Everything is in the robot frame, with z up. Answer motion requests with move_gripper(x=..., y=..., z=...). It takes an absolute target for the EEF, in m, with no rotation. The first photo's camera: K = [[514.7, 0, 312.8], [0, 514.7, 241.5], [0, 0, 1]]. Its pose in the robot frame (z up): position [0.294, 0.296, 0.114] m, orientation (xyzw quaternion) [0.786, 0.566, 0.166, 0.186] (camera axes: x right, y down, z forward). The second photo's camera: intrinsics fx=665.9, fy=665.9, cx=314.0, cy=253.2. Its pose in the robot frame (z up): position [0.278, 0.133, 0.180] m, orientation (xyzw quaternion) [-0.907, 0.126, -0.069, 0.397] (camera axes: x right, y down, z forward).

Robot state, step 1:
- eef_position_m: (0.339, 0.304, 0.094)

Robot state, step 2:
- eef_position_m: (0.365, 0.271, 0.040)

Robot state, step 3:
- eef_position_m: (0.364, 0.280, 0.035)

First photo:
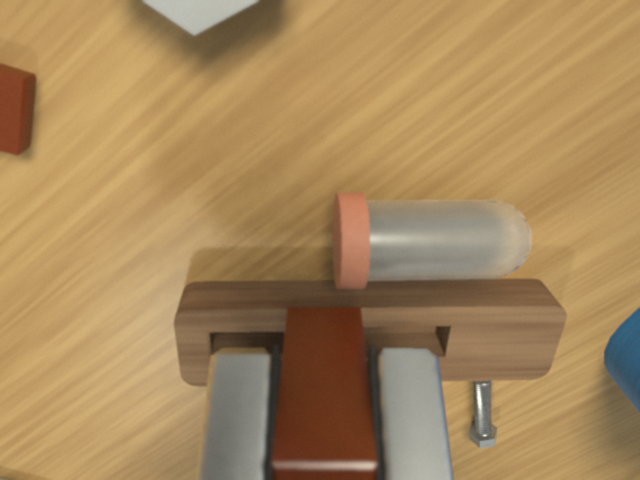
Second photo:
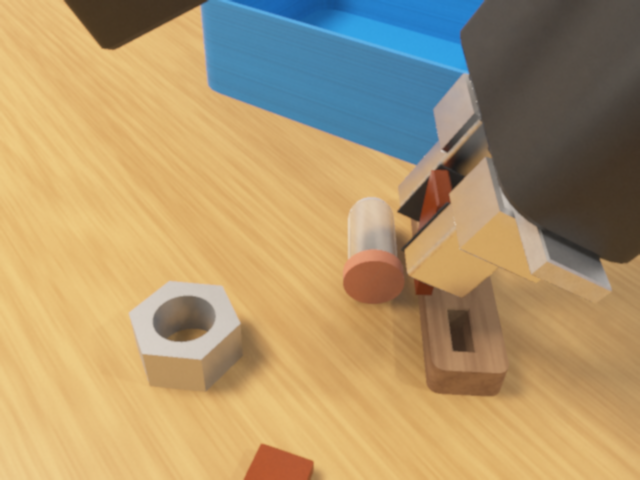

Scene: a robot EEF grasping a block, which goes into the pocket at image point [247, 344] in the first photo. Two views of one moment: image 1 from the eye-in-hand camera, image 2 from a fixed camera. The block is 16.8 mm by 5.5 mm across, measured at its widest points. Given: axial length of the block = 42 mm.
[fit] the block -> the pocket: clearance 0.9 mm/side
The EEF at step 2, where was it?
(0.365, 0.271, 0.040)
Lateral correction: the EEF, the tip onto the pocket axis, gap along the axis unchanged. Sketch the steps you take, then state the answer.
Now at (0.364, 0.280, 0.035)
Move by (0.006, -0.022, 0.000)
x: 0.364 + 0.006 = 0.370
y: 0.280 - 0.022 = 0.258
z: 0.035 + 0.000 = 0.035
Answer: move_gripper(x=0.370, y=0.258, z=0.035)
